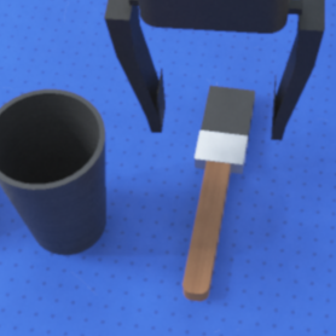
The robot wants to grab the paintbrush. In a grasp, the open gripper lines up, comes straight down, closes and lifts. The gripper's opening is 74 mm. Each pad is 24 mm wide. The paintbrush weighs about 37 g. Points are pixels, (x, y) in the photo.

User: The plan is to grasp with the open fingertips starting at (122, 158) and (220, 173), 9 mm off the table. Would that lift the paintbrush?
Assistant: No.
